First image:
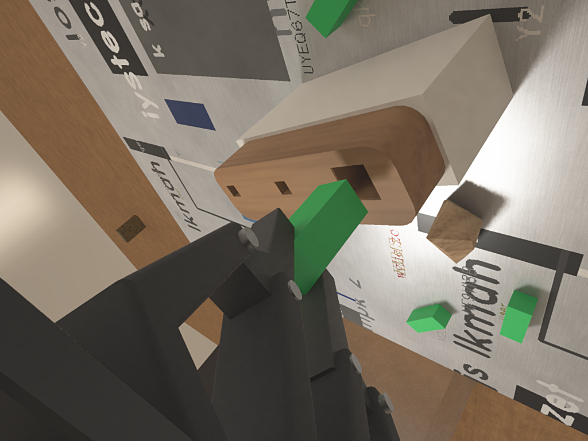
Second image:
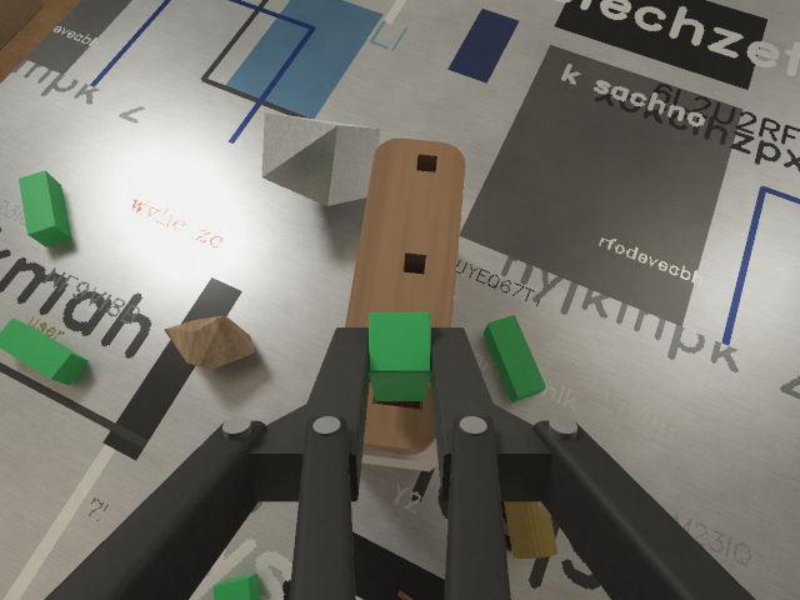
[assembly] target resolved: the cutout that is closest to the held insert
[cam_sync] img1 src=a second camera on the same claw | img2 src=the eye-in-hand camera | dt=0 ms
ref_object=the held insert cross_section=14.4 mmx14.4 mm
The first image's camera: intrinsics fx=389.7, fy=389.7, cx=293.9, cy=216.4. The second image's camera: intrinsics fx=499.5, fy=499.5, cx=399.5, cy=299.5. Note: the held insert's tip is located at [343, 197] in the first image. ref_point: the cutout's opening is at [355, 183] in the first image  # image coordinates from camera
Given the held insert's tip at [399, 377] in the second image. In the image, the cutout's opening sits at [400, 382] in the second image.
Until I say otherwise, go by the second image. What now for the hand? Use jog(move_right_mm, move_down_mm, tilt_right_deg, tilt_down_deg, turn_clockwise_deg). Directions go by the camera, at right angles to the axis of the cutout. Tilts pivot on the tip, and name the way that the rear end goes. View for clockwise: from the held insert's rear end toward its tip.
jog(0.0, 0.0, 0, 0, 7)
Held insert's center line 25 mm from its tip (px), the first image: [302, 247]
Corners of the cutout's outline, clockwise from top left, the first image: [331, 168], [362, 165], [379, 198], [348, 199]
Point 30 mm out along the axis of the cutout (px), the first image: [307, 240]
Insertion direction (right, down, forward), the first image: [0.58, -0.66, 0.47]
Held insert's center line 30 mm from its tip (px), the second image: [399, 350]
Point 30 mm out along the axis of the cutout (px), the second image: [400, 359]
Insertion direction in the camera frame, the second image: [0.00, 0.36, 0.93]
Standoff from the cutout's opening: 8.0 mm
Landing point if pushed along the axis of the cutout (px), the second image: [399, 382]
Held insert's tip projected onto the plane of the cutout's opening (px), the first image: [355, 183]

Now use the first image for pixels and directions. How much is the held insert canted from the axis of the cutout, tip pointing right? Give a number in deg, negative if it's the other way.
0.0
